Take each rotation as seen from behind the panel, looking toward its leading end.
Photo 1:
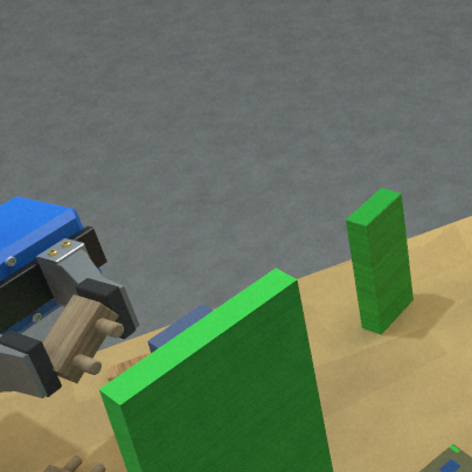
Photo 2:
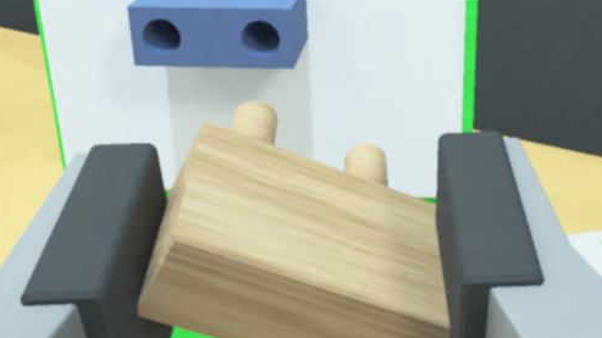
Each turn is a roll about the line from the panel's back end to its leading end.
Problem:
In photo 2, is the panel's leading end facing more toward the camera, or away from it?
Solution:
away

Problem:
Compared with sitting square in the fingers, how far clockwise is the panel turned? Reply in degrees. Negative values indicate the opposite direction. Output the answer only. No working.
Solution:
27.6

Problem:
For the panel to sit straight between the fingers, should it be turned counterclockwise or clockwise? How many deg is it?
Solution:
counterclockwise, 27.6°
